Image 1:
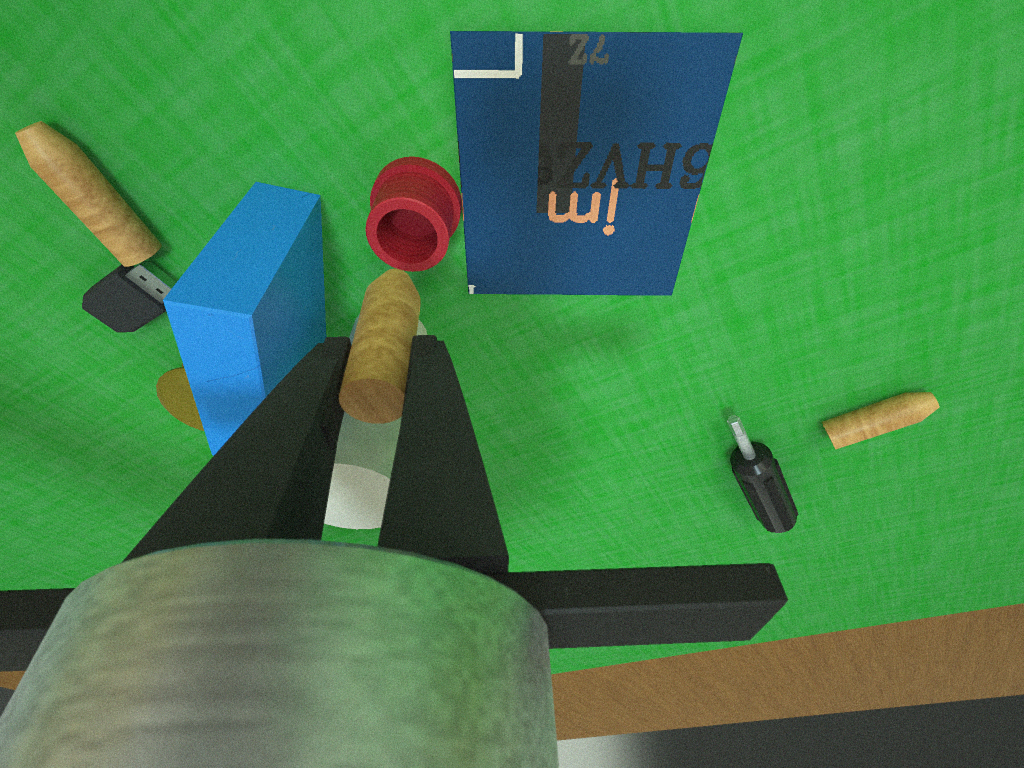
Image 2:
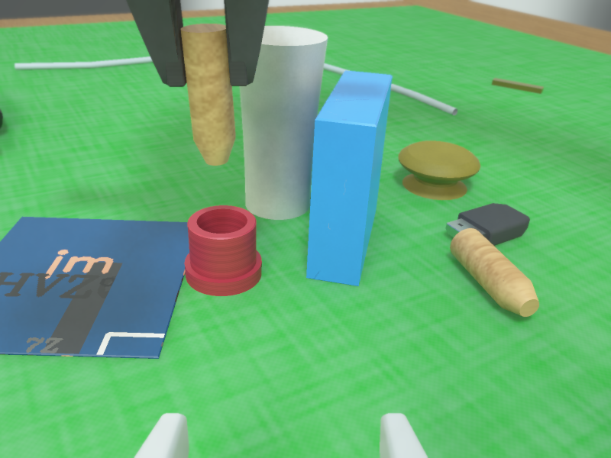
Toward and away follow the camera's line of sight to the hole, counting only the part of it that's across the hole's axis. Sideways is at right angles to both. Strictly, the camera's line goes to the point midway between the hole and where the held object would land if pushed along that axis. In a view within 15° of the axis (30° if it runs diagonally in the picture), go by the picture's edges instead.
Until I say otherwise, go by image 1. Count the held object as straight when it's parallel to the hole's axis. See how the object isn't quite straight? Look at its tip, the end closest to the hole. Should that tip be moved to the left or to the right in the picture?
Right
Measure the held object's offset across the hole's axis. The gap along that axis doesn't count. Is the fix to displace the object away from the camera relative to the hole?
Yes
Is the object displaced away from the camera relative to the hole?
No
